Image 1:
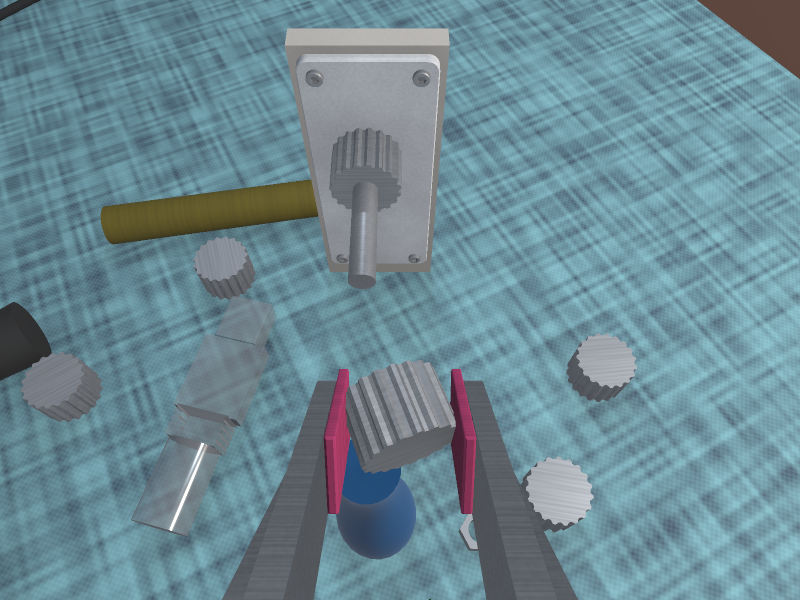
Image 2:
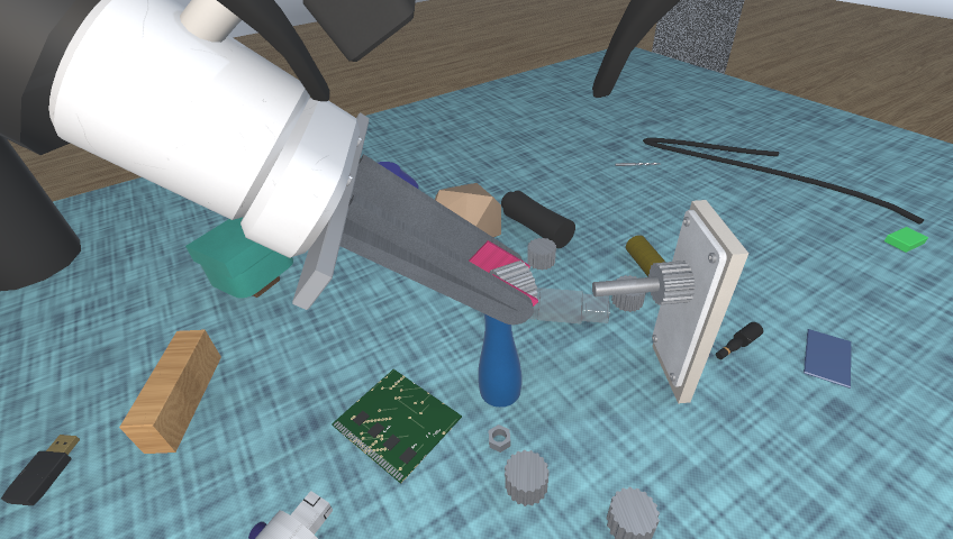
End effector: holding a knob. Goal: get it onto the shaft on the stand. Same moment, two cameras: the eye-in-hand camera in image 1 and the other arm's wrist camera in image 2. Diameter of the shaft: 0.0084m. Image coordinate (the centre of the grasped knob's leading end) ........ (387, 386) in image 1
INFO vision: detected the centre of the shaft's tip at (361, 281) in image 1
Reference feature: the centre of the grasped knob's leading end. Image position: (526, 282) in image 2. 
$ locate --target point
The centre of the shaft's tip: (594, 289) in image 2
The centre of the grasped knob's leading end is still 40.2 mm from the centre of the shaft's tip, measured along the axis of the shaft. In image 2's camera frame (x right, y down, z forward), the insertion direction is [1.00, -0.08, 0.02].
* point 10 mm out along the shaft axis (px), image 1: (360, 311)
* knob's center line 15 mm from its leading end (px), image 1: (410, 444)
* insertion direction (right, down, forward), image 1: [0.00, -0.87, 0.50]
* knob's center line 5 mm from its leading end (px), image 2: (517, 285)
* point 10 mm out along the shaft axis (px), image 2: (576, 291)
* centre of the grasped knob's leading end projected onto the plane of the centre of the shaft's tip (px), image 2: (601, 275)
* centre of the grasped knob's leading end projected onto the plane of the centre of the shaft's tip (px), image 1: (388, 248)
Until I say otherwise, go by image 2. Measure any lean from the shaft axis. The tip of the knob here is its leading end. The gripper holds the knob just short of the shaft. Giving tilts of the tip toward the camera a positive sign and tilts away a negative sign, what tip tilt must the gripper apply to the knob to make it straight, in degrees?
+16.0°
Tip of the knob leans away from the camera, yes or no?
Yes
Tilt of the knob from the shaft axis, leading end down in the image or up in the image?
up
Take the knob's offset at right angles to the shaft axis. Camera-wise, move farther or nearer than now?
Farther
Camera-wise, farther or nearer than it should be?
Nearer
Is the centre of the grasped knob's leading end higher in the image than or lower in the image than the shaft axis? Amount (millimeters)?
higher, 7 mm
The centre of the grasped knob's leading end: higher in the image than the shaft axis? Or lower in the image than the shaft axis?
higher
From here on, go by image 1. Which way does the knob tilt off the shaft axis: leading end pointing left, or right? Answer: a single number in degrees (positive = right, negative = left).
-20.9
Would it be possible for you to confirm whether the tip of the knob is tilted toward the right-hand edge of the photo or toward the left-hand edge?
It is tilted toward the left-hand edge.
